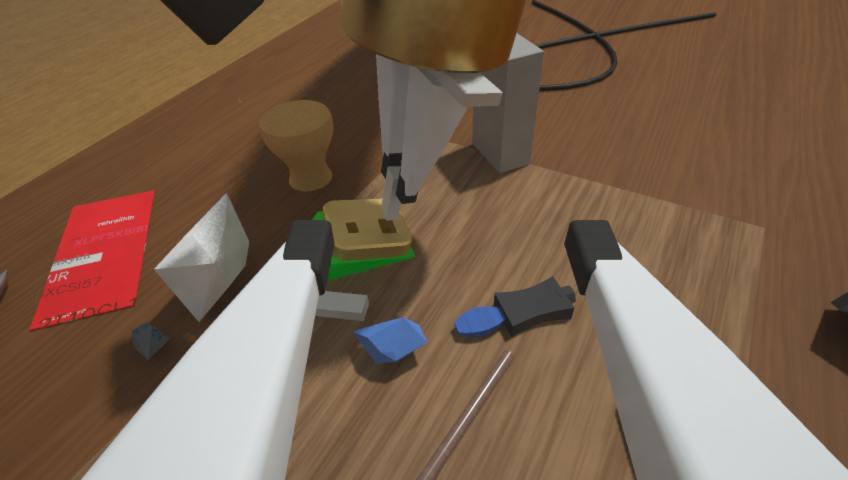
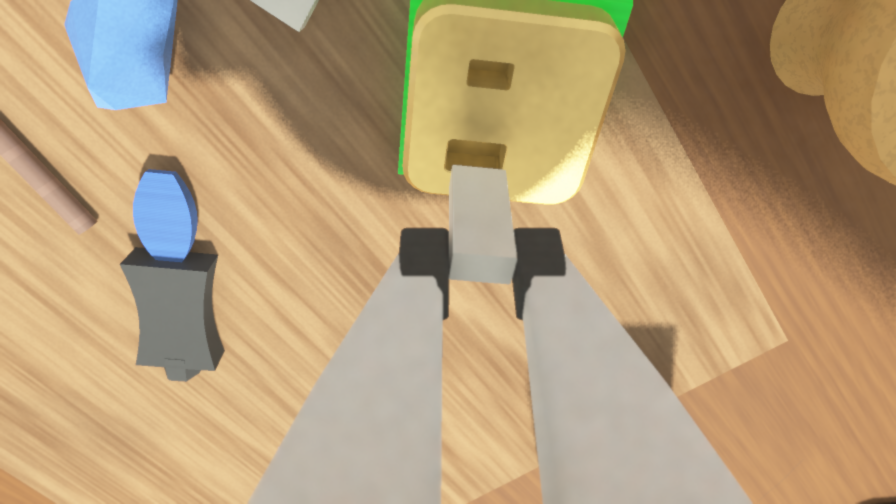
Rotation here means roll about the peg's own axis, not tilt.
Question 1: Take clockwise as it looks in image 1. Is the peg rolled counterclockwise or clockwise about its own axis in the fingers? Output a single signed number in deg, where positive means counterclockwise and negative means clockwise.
-7
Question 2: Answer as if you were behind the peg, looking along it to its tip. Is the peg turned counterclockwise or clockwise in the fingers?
clockwise
